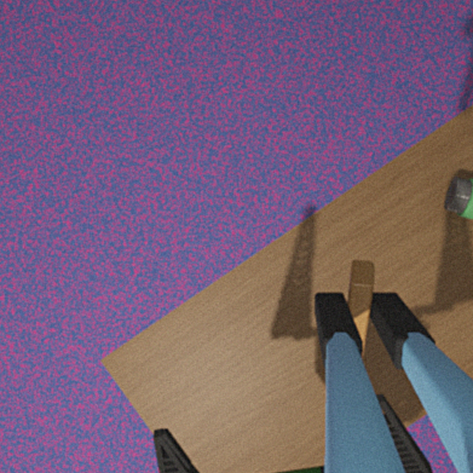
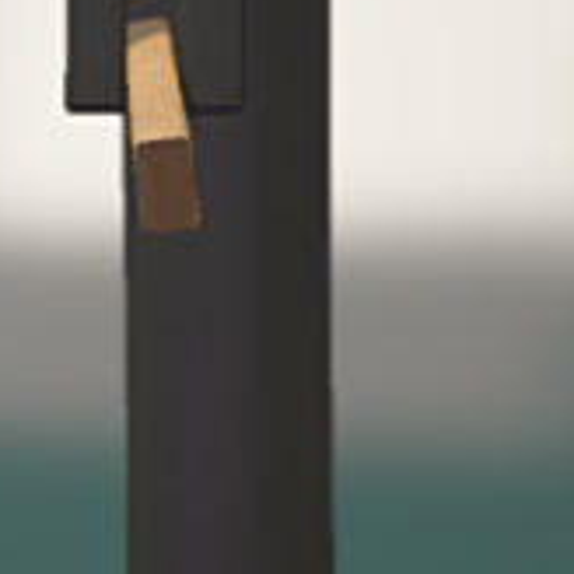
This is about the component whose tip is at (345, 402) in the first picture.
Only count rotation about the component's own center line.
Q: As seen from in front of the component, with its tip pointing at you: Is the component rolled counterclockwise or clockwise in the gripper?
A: Counterclockwise

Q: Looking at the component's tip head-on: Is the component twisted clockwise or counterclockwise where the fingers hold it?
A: Counterclockwise

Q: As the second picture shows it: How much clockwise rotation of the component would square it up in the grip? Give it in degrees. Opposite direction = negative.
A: 8

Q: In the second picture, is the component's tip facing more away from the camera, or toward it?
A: Toward

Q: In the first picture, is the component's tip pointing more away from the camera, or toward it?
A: Away
